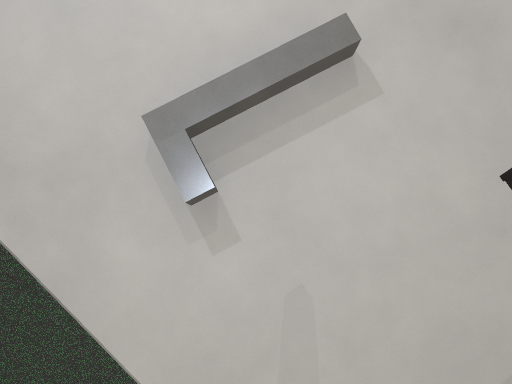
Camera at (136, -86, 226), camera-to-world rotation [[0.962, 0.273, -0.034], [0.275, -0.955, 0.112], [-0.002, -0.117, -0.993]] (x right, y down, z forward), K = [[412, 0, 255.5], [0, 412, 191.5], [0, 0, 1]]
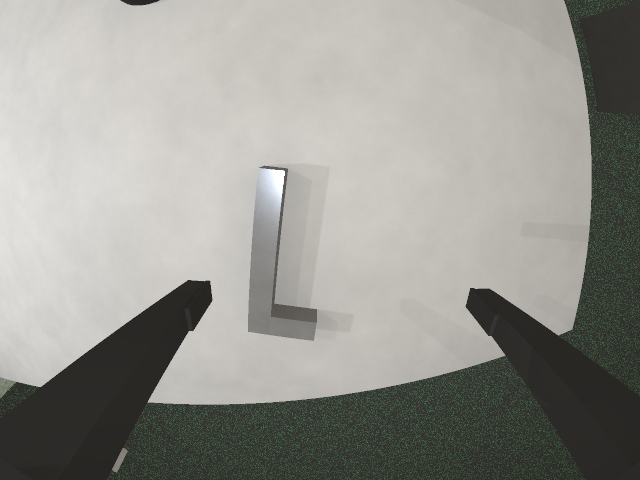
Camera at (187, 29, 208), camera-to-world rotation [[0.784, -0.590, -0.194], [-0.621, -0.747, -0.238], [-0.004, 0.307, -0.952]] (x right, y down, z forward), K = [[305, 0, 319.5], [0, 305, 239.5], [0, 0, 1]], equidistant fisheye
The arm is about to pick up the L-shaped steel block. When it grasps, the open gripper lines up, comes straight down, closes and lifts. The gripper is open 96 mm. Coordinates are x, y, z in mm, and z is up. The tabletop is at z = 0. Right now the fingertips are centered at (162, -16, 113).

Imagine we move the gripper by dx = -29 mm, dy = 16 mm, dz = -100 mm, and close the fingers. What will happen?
It swings in the fingers, since they grip too far from its center of mass.
